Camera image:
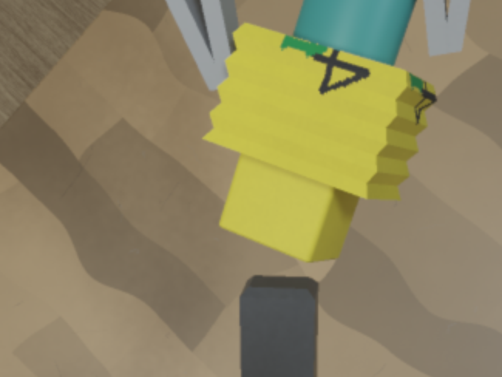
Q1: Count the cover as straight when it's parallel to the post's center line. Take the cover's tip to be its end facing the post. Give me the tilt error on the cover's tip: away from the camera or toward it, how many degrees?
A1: Toward the camera, 6°
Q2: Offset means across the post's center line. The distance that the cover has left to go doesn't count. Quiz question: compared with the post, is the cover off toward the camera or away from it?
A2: Away from it
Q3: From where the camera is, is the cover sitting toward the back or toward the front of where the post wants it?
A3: back
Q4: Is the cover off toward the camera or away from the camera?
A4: away from the camera
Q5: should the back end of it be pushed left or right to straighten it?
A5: left
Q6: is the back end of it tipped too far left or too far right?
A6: right
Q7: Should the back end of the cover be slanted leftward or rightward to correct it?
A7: It should be slanted leftward.
